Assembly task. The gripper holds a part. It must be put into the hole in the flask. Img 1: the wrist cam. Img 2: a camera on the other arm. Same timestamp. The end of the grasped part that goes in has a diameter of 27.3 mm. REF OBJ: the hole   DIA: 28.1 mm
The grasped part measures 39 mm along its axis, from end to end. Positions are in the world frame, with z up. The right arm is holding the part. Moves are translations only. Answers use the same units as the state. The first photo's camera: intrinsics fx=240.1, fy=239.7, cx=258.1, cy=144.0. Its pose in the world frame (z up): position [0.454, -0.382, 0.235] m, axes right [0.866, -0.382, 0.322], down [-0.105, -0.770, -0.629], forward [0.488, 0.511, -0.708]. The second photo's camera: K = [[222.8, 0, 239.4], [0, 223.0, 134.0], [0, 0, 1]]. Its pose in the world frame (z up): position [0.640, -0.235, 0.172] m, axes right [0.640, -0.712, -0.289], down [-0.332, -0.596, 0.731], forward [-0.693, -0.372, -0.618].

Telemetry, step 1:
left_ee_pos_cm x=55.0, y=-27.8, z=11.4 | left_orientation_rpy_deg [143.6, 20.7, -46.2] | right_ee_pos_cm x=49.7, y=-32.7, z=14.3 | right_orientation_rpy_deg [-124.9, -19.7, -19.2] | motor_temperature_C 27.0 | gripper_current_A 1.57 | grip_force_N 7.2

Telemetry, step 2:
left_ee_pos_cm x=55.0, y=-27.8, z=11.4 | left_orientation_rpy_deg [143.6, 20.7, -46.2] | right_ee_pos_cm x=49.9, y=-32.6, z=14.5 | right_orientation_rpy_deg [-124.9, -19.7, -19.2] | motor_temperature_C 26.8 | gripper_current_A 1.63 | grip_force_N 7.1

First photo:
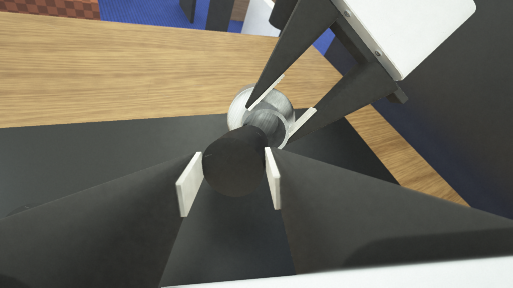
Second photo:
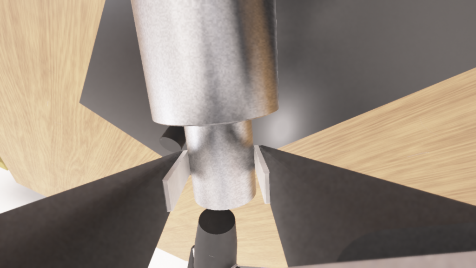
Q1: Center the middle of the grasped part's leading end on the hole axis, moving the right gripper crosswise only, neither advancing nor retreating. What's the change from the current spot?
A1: x=1.0, y=-0.3, z=0.4
